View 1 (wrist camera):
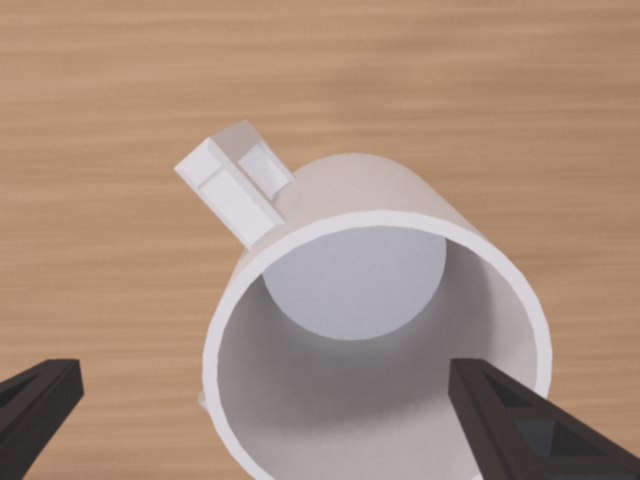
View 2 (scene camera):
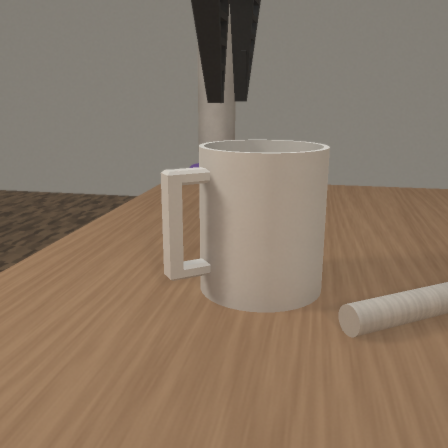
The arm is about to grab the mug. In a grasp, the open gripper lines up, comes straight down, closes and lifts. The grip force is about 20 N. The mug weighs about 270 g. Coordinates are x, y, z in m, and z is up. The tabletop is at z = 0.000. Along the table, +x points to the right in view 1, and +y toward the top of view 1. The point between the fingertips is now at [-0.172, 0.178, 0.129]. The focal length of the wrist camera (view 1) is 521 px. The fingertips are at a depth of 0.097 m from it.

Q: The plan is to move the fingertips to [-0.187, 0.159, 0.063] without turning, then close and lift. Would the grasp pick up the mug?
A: Yes.

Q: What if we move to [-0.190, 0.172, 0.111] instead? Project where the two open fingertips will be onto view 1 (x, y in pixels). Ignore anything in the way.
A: [40, 356] and [346, 356]

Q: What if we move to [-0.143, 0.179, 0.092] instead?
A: [257, 293] and [526, 292]

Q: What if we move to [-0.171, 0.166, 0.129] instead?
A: [96, 432] and [449, 431]

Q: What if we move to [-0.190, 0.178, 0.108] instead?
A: [40, 325] and [343, 325]

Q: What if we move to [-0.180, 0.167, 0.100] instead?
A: [103, 352] and [382, 351]

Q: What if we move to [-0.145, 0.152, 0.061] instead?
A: [266, 335] and [476, 335]

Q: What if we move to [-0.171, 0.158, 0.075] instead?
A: [172, 336] and [402, 336]

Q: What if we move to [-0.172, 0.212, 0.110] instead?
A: [101, 177] and [438, 177]
